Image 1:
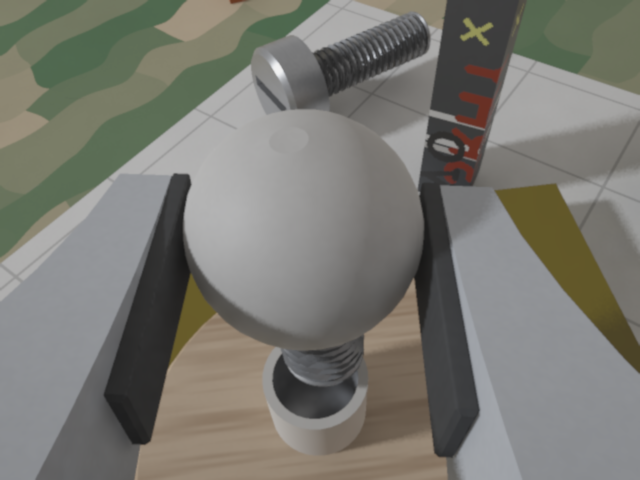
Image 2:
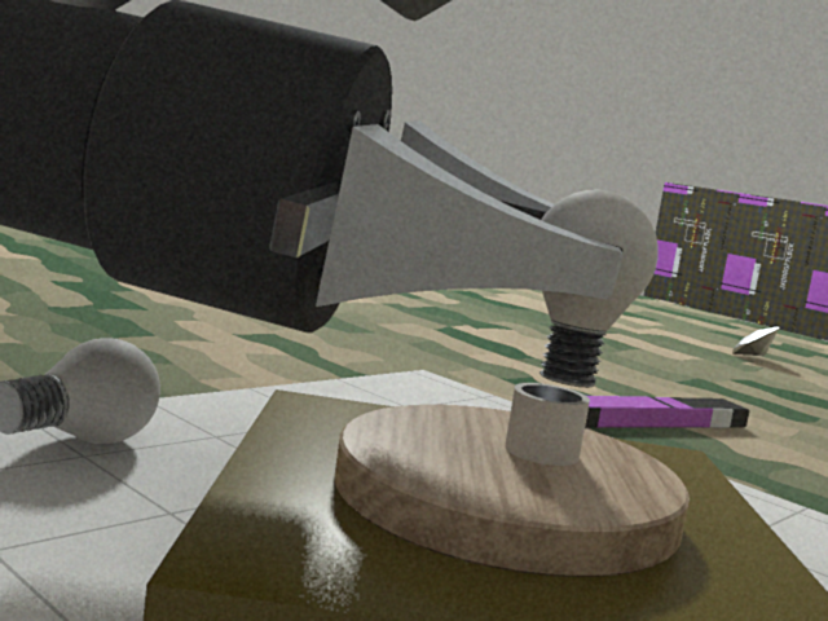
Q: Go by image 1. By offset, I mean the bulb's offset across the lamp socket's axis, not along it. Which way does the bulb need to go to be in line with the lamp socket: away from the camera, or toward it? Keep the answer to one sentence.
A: It needs to go toward the camera.
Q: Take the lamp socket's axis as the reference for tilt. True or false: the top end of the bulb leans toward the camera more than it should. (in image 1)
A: False
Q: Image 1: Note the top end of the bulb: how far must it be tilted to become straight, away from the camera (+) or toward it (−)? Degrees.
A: -2°
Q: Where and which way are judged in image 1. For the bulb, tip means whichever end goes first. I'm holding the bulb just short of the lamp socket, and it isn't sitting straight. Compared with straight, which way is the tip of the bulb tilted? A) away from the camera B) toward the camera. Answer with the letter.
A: B
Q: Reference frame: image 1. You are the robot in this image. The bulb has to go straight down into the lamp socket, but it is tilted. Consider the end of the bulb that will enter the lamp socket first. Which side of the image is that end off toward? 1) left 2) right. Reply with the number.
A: 2
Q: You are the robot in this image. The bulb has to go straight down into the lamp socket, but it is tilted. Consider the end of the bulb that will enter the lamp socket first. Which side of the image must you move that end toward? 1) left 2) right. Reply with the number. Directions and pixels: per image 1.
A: 1
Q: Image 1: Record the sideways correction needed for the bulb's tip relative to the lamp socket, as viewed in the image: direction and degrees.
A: Left, 2°
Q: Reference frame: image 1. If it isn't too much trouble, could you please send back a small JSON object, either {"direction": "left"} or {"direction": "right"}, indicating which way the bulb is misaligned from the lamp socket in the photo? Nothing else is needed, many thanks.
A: {"direction": "right"}
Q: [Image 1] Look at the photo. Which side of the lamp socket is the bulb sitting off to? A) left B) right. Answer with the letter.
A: B
